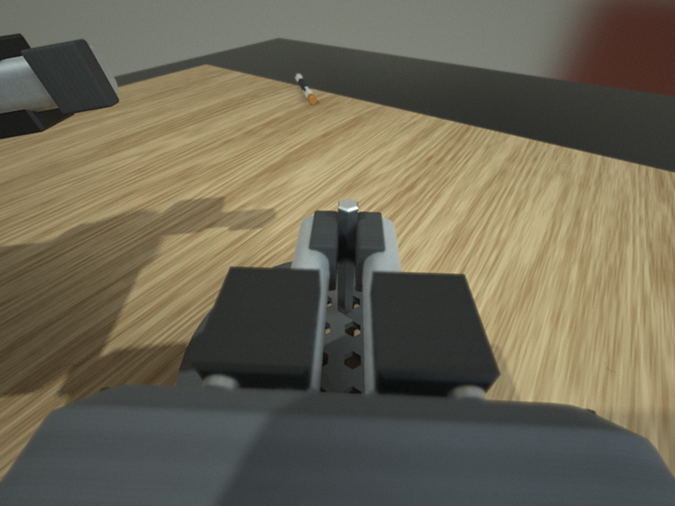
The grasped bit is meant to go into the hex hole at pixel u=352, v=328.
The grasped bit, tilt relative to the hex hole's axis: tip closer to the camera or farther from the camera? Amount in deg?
1 degree closer
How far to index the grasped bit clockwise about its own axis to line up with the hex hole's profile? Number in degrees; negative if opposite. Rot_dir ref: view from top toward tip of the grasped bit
0
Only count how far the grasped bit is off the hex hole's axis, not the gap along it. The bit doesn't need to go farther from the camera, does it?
No, it doesn't.
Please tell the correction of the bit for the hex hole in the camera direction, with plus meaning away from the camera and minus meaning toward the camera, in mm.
-6.1 mm
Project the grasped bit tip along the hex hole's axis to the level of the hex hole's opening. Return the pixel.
(344, 314)
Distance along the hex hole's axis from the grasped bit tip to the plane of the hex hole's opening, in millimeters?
4.2 mm
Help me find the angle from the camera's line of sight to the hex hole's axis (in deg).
32
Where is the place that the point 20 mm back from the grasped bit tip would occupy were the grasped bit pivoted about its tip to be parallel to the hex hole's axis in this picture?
(345, 273)
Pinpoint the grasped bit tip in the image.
(344, 308)
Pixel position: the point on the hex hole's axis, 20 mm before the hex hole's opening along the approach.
(354, 296)
